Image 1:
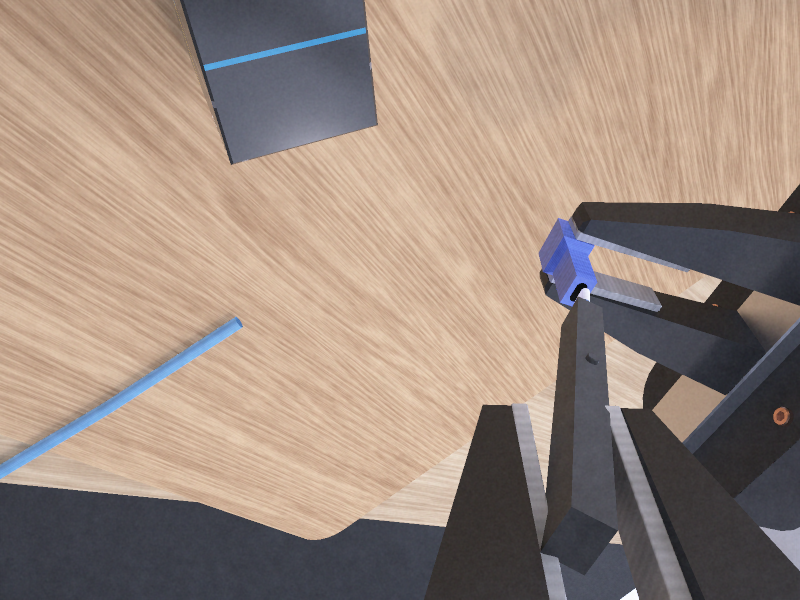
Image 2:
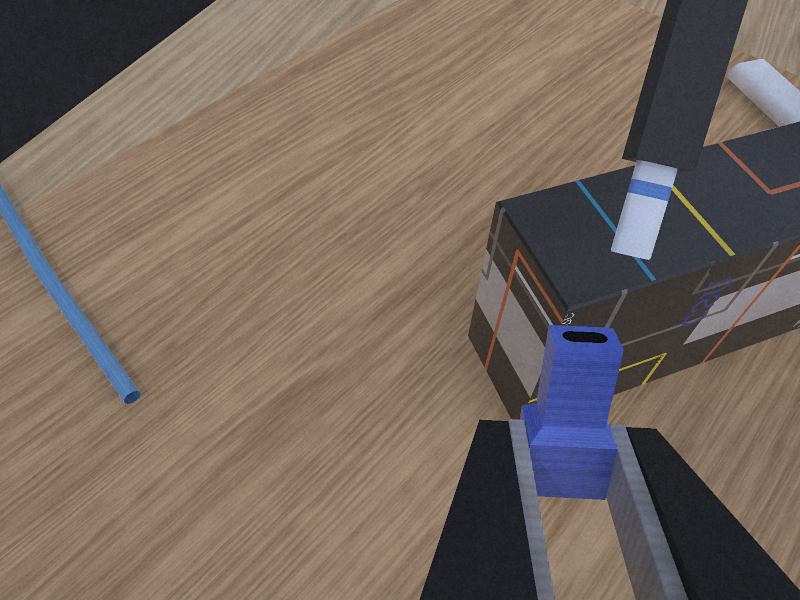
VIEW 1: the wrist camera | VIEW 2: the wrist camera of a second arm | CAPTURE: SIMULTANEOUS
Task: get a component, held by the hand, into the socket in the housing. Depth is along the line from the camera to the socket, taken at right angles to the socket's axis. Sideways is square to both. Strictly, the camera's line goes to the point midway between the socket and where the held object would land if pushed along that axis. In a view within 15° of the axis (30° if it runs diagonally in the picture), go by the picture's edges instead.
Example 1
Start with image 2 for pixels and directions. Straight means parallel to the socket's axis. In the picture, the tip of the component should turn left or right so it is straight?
right

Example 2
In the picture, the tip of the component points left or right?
left

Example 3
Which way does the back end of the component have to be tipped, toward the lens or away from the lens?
Toward the lens

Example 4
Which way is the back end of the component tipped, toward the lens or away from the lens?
Away from the lens

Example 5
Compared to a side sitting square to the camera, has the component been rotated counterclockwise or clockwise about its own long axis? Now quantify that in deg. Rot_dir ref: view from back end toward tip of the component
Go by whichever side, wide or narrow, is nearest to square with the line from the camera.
20° counterclockwise

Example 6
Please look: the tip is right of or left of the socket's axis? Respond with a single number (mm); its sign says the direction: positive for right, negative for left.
+3.1

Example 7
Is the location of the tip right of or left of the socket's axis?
Right

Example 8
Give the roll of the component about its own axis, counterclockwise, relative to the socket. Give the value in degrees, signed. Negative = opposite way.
-1

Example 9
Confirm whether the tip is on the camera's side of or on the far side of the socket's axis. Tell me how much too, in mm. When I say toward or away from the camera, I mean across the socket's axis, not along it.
4.7 mm to the far side

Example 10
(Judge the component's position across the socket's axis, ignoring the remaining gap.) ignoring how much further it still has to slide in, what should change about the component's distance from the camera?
make it closer

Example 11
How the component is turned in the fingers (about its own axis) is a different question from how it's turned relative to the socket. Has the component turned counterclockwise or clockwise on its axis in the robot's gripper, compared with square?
Clockwise
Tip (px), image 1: (581, 297)
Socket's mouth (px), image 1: (578, 292)
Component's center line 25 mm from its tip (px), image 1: (581, 347)
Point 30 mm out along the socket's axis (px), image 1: (608, 389)
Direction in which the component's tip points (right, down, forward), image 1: [0.27, -0.34, 0.90]
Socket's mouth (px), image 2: (585, 337)
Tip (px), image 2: (630, 255)
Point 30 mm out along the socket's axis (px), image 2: (636, 70)
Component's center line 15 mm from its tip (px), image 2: (669, 125)
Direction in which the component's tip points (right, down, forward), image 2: [-0.22, 0.96, 0.19]
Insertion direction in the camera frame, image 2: [-0.02, 0.88, 0.47]
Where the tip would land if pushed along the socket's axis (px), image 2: (615, 324)
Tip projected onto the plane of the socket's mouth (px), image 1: (573, 272)

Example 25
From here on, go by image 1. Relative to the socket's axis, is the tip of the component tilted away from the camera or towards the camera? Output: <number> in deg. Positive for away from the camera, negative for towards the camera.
+19

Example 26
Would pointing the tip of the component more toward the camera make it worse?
No
